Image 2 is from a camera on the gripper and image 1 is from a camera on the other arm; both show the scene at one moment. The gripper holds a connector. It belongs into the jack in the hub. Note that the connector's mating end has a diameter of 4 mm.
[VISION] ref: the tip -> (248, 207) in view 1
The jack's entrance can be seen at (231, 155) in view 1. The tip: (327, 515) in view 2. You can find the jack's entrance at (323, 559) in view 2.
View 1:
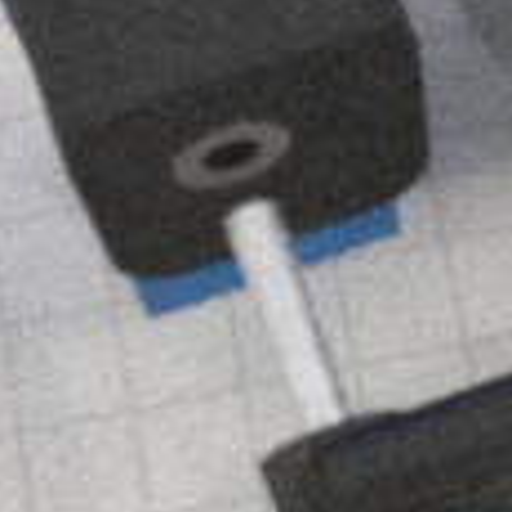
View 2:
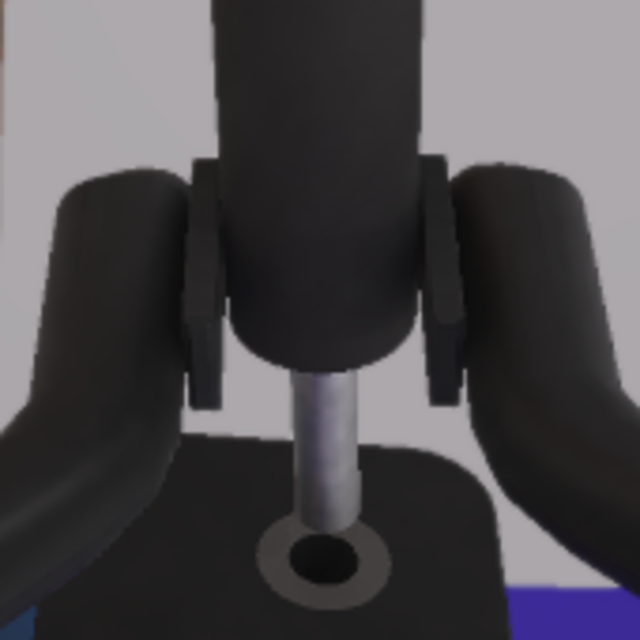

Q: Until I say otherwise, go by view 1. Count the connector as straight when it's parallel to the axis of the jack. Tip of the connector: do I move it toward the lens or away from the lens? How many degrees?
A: Away from the lens, 7°
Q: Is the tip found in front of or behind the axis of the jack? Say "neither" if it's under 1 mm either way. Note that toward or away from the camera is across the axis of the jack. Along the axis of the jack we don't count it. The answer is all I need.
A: neither
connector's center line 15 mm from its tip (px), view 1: (318, 400)
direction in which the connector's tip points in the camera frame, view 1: [-0.35, -0.92, 0.15]
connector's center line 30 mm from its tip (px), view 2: (319, 143)
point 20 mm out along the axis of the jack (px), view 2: (357, 338)
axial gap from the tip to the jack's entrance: 4 mm
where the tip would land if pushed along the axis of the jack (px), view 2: (321, 557)
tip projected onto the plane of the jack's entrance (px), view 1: (230, 156)
